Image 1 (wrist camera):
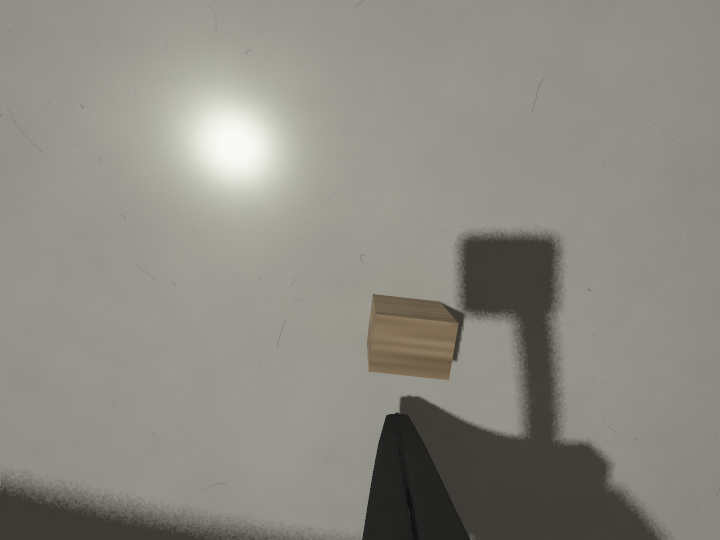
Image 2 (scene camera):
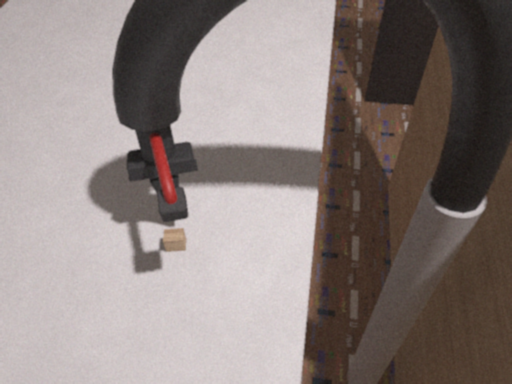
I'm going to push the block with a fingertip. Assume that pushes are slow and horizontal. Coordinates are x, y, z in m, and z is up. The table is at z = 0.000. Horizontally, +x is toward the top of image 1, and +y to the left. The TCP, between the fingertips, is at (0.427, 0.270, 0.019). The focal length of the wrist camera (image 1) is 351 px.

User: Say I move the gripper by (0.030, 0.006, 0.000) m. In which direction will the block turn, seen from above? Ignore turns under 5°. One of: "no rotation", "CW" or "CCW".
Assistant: CW

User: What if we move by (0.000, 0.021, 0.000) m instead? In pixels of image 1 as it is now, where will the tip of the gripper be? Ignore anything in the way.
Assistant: (342, 421)

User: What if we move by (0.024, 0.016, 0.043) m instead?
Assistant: (354, 437)
